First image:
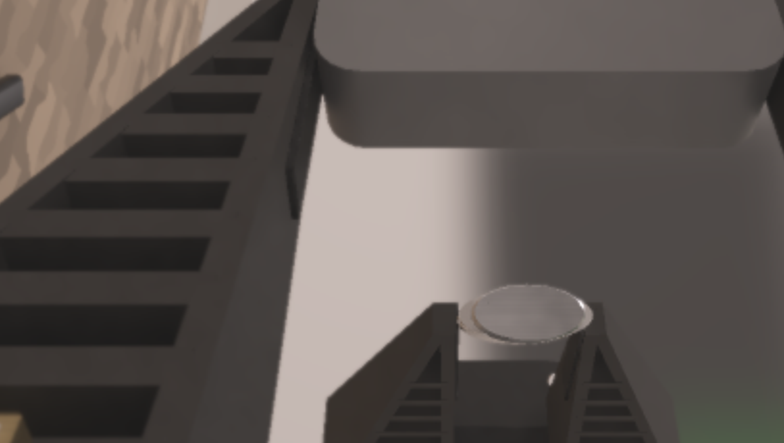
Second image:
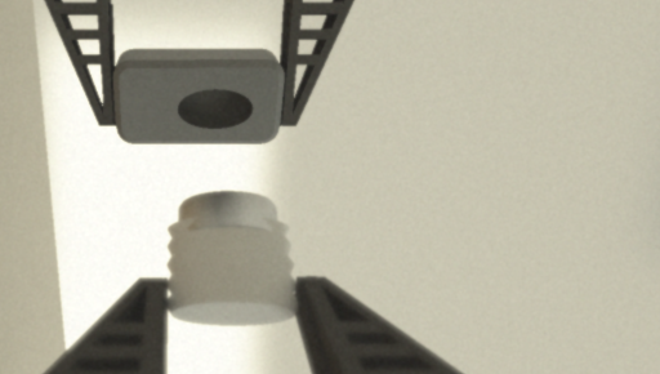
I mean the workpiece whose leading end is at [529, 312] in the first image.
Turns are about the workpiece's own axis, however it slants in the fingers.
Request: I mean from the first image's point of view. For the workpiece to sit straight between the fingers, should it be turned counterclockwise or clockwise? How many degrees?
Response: 0 degrees

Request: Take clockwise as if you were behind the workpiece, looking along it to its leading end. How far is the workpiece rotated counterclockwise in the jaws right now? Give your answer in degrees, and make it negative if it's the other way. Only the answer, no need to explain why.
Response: 0

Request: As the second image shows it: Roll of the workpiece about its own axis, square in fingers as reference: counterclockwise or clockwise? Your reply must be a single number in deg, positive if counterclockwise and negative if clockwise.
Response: 0
